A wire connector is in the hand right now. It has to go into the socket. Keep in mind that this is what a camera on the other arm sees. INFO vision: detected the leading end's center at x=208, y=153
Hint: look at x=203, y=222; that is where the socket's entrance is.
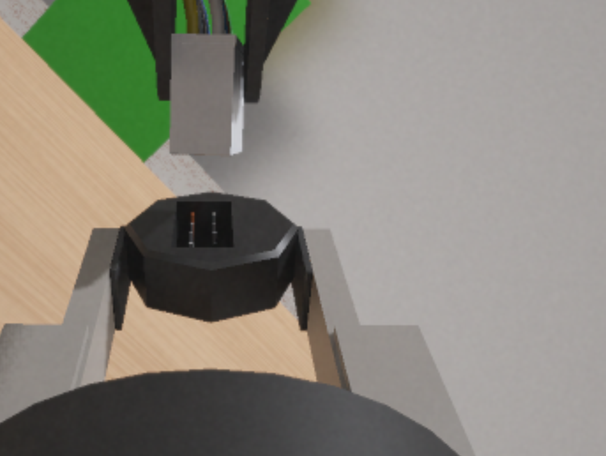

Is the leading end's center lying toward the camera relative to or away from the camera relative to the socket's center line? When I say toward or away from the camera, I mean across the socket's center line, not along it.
away

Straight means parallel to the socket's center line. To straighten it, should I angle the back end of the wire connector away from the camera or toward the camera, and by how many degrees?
Toward the camera, 17 degrees

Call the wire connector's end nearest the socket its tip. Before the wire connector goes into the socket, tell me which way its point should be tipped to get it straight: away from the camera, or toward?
Away

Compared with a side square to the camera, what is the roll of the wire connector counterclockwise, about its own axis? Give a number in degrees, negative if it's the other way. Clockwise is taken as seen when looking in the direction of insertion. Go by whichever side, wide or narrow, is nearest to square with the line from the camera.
-8

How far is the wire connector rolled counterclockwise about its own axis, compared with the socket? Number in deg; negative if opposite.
-8

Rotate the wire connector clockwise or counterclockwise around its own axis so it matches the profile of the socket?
counterclockwise

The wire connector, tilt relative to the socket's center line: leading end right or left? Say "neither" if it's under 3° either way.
neither

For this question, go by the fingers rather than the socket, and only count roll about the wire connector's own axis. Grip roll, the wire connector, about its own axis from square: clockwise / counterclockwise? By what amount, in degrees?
clockwise, 8°
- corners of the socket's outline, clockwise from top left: x=176, y=201, x=231, y=201, x=233, y=247, x=171, y=247
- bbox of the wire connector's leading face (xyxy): [169, 150, 241, 156]
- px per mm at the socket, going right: 3.8
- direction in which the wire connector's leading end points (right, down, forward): [-0.03, 0.97, 0.22]
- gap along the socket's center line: 17.3 mm
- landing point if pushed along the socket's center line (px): x=208, y=215
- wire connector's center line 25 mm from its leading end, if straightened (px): x=208, y=51
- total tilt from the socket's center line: 17°
